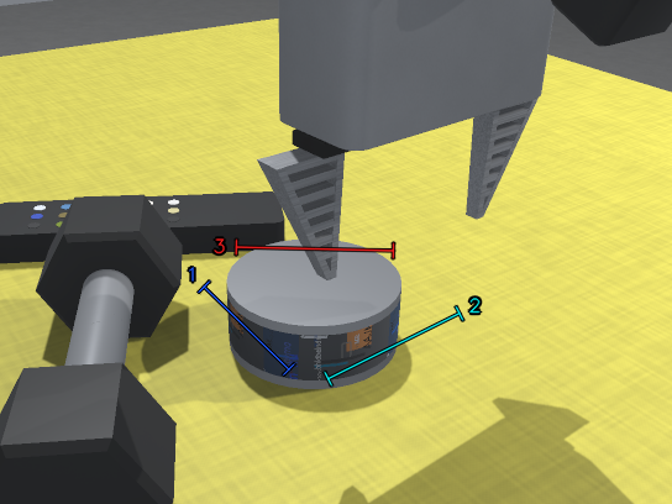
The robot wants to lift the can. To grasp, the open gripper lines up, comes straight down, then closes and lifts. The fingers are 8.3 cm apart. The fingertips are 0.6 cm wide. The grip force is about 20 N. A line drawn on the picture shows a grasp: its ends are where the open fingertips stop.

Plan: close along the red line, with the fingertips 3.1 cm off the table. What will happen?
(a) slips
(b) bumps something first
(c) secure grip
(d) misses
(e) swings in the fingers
a
